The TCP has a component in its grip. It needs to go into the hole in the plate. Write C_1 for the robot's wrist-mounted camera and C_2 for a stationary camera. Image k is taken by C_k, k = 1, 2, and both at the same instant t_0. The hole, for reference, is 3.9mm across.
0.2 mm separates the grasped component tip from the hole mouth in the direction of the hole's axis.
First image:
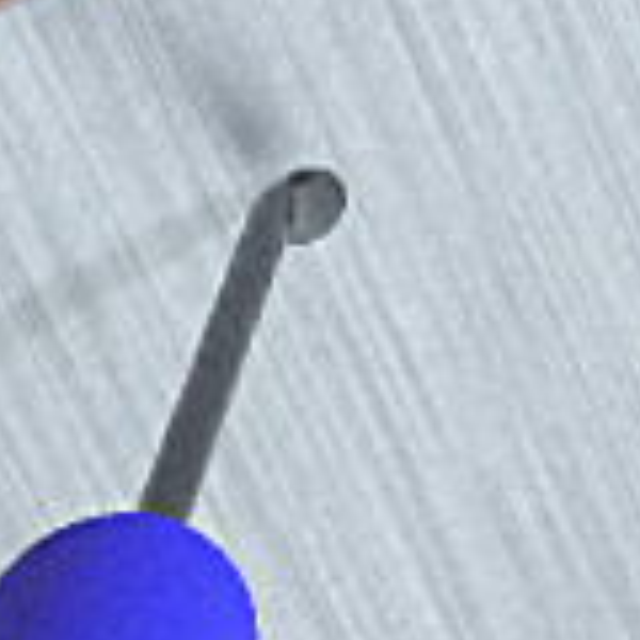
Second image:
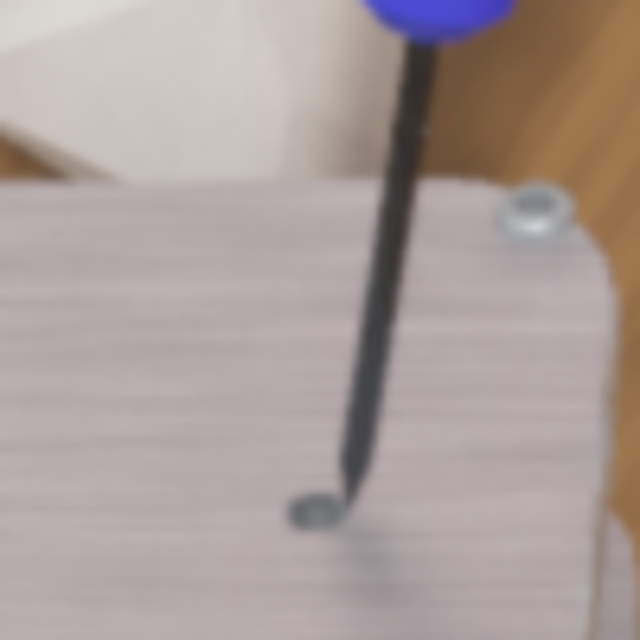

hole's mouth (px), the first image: (304, 206)
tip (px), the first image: (284, 179)
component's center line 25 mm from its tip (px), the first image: (166, 504)
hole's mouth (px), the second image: (316, 512)
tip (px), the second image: (348, 507)
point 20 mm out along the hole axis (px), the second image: (289, 239)
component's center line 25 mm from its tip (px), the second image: (409, 124)
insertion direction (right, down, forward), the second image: [0.03, 0.79, 0.61]
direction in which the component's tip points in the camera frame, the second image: [-0.18, 0.89, 0.41]
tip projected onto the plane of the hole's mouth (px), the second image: (348, 509)
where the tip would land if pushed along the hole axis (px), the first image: (284, 177)
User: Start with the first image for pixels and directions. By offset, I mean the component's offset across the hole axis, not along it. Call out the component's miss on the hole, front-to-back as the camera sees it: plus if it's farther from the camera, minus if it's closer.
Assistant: -1.8 mm
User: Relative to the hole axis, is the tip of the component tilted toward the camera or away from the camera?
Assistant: away
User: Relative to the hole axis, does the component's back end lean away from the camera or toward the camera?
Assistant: toward
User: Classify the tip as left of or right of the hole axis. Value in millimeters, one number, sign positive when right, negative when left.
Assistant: -0.6
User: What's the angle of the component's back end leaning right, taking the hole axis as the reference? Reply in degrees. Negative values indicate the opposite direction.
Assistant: -15
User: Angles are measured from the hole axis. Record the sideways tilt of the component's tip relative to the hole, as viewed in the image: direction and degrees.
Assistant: Right, 15°
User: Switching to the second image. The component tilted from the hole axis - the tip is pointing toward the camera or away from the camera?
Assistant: toward
